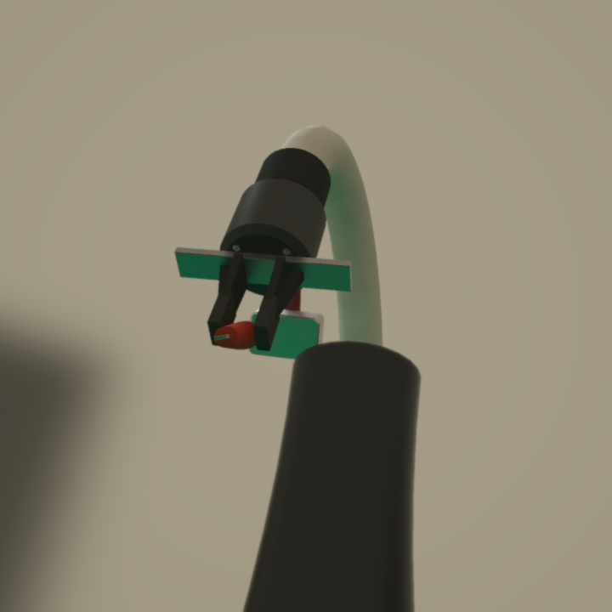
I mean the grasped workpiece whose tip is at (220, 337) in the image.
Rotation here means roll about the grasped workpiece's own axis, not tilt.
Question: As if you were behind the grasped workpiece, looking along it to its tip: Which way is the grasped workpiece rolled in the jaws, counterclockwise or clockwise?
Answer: Clockwise
